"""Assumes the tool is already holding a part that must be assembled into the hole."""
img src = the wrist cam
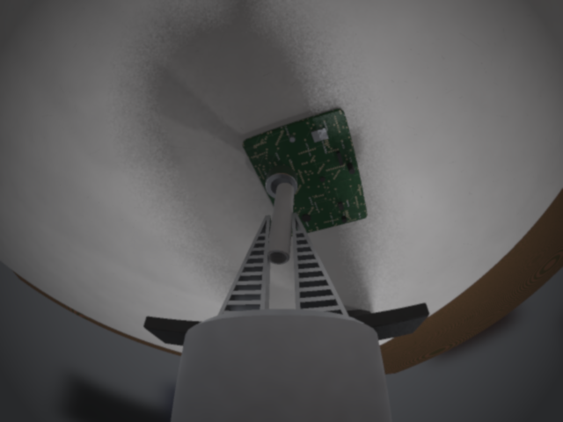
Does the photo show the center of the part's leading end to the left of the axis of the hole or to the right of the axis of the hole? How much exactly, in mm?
right, 3 mm

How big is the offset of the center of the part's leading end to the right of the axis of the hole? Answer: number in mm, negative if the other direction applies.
+3

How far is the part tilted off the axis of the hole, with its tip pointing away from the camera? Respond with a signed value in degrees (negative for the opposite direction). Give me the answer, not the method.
0

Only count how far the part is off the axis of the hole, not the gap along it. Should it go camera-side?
No.
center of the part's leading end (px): (285, 190)
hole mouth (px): (281, 187)
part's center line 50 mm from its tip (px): (278, 247)
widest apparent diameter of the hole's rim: 22 px
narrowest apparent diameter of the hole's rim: 18 px
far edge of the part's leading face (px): (284, 196)
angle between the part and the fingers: 4°
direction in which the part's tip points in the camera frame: [0.08, -0.65, 0.76]
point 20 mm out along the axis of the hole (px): (280, 205)
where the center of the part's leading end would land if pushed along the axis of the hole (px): (285, 184)
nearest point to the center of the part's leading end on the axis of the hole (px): (280, 192)
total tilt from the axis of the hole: 2°
